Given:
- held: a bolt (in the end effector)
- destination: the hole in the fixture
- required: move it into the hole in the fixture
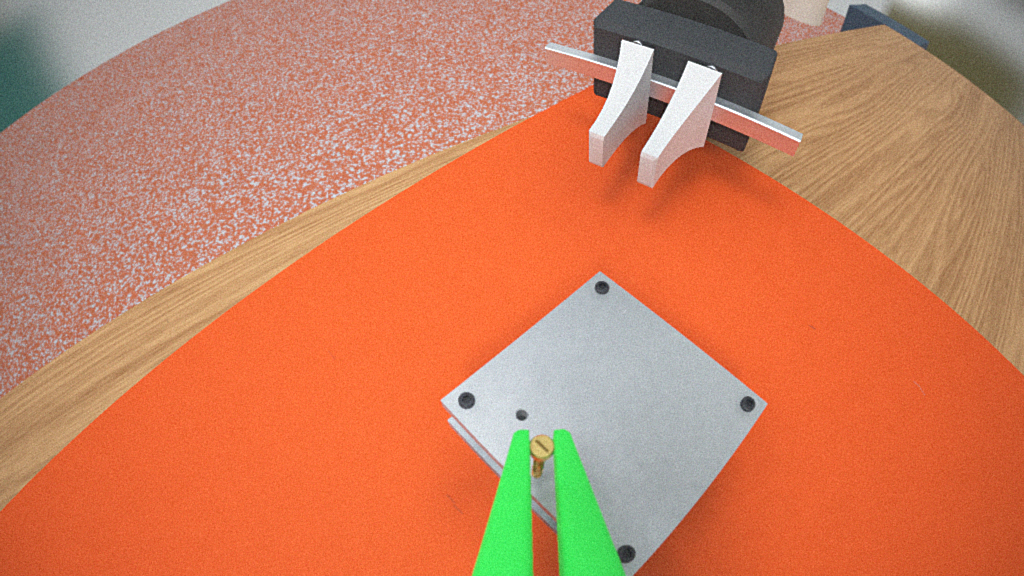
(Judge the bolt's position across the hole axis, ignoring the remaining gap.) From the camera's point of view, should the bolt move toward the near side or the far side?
Toward the far side.
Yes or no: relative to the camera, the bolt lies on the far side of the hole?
No
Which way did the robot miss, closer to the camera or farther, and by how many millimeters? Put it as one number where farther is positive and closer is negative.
-17 mm
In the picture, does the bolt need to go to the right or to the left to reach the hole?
It needs to go to the left.
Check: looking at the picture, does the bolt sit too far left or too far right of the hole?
Too far right
